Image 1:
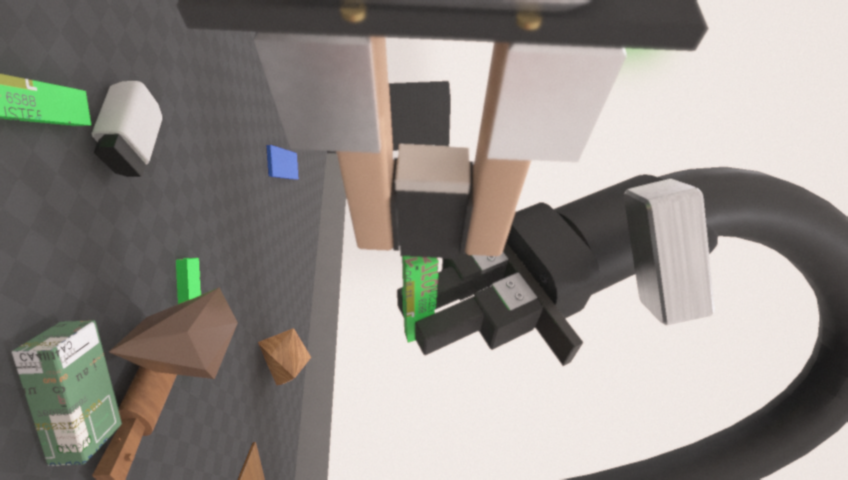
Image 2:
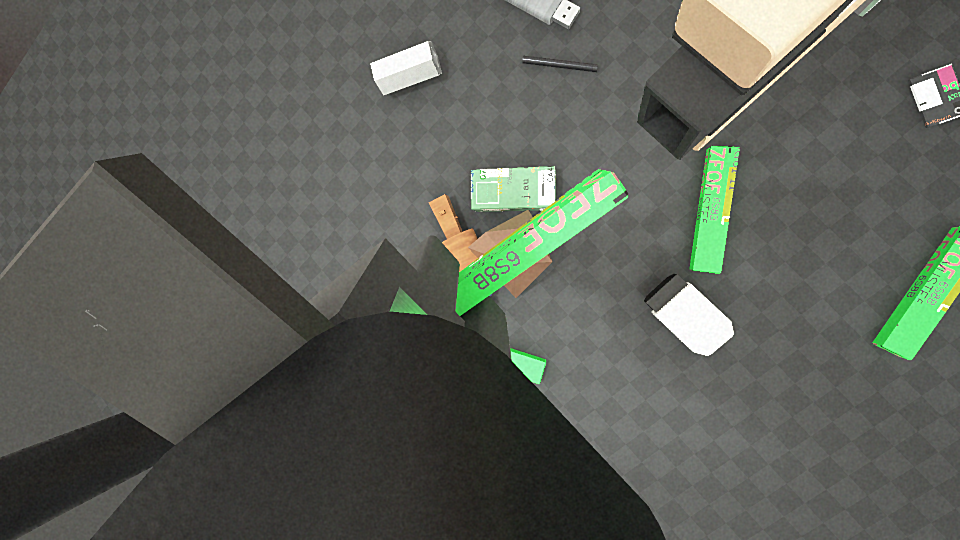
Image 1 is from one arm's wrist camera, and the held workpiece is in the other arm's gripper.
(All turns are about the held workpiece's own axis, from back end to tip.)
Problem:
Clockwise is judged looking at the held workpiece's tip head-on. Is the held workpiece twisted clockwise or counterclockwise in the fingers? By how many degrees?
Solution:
9.3° clockwise
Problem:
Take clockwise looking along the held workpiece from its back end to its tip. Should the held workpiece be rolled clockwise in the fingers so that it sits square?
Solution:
Yes
